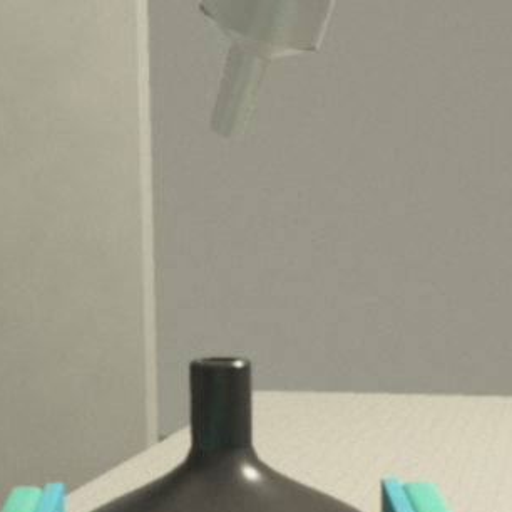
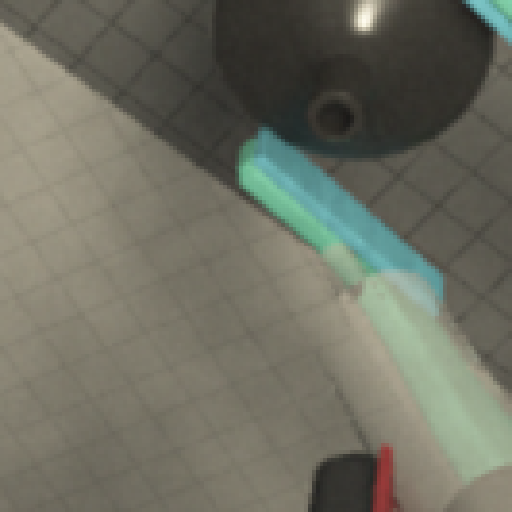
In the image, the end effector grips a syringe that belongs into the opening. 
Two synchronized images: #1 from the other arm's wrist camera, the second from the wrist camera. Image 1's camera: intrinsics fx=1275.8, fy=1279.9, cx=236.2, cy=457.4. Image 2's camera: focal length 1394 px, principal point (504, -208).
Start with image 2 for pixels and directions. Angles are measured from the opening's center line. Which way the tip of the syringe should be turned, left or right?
It should be turned to the right.
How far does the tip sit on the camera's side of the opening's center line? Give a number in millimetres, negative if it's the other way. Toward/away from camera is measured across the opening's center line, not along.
-1.5
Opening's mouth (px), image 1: (220, 359)
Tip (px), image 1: (225, 131)
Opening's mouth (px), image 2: (334, 118)
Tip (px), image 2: (335, 257)
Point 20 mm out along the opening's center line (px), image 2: (316, 203)
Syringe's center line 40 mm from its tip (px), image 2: (483, 505)
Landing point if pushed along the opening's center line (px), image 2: (358, 132)
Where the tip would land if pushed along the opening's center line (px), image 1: (228, 363)
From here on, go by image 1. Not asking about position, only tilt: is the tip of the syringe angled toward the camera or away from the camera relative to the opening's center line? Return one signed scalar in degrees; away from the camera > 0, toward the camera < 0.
20.9
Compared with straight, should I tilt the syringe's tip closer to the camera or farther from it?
Closer to the camera.
